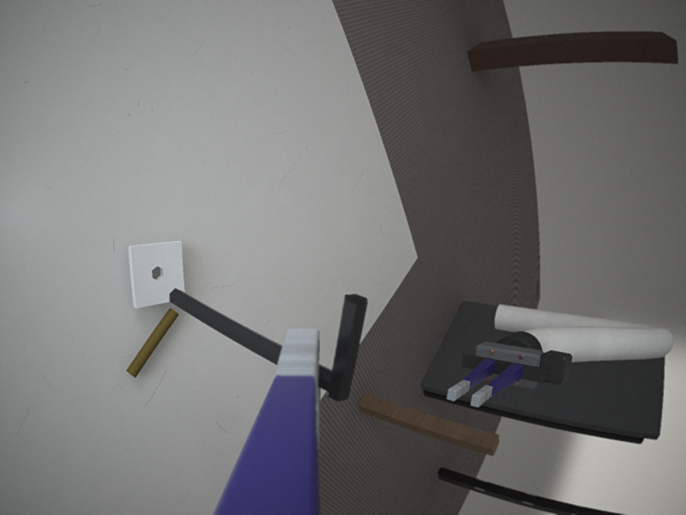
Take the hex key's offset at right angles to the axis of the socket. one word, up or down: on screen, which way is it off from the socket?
down
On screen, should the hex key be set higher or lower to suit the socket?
higher
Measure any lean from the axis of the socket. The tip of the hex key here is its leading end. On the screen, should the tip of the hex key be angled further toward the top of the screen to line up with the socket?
No
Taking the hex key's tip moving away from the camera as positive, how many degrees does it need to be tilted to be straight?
13.1°
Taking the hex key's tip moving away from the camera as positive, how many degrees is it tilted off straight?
-13.1°
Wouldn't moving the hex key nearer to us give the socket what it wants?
No
